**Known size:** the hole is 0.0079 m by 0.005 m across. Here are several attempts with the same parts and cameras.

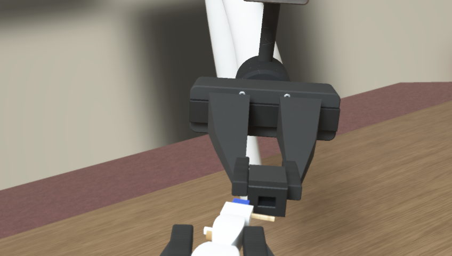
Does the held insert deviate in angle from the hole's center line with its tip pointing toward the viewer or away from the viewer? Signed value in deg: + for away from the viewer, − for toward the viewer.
2.2
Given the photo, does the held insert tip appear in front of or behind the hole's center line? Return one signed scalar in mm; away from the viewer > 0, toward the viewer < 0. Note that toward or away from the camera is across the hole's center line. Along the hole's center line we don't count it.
-3.9
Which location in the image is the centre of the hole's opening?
(266, 202)

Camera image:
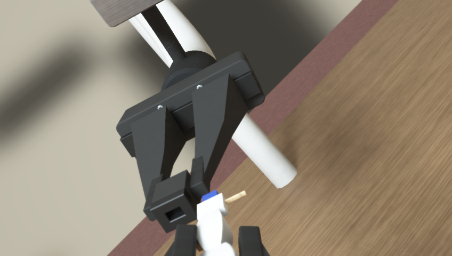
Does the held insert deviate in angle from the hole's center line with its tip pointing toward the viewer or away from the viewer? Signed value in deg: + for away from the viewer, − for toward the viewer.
-1.9
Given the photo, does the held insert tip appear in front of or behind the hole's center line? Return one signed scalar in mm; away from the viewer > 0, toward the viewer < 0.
-14.7
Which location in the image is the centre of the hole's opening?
(174, 214)

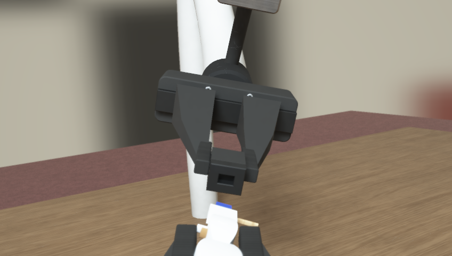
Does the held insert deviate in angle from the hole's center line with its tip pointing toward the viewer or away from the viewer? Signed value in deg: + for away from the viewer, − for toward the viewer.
5.8
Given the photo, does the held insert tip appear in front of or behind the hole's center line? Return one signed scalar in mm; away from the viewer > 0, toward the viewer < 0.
1.4
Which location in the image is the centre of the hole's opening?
(226, 180)
